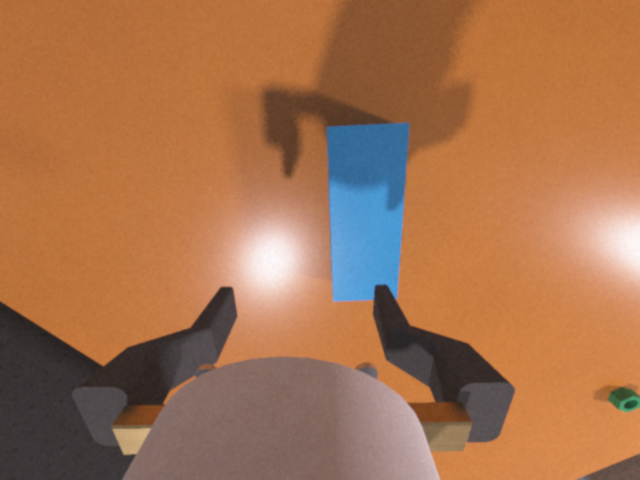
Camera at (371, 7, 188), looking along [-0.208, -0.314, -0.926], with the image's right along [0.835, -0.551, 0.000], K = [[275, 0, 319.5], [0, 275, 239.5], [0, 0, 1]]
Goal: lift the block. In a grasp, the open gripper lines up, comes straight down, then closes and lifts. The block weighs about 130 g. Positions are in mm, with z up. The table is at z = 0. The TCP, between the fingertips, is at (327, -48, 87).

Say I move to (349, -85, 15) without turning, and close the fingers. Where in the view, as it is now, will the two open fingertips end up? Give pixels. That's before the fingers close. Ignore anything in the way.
(323, 264) and (409, 263)

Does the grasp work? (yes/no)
yes

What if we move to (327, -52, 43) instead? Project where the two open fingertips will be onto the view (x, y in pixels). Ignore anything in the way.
(261, 264) and (363, 262)

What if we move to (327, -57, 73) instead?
(255, 299) and (377, 297)

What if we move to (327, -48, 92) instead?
(231, 310) and (375, 308)

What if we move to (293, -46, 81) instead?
(182, 324) and (307, 323)

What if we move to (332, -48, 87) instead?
(245, 296) and (384, 295)

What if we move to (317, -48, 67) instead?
(232, 288) and (350, 286)

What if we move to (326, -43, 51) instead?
(247, 258) and (356, 257)

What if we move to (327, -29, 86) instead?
(206, 269) and (350, 267)
